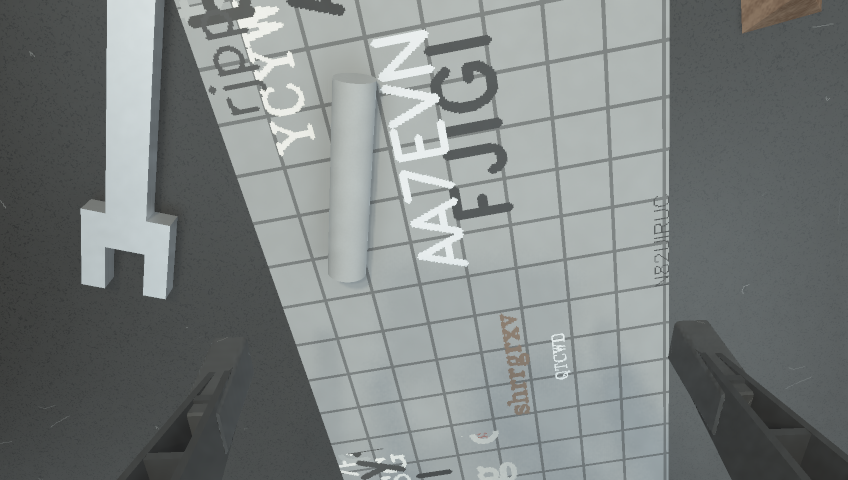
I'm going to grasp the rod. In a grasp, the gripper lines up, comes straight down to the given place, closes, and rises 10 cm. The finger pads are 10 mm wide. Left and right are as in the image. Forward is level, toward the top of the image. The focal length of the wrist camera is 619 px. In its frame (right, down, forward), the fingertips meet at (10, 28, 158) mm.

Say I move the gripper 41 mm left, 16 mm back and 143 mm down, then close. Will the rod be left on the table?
No

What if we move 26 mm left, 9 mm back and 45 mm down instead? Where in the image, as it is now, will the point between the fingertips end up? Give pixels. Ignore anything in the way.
(370, 285)

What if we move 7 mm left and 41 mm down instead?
(428, 266)

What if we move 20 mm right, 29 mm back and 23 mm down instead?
(518, 376)

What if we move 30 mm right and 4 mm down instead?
(576, 337)

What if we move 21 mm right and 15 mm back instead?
(539, 392)

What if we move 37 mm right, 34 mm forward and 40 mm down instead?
(580, 165)
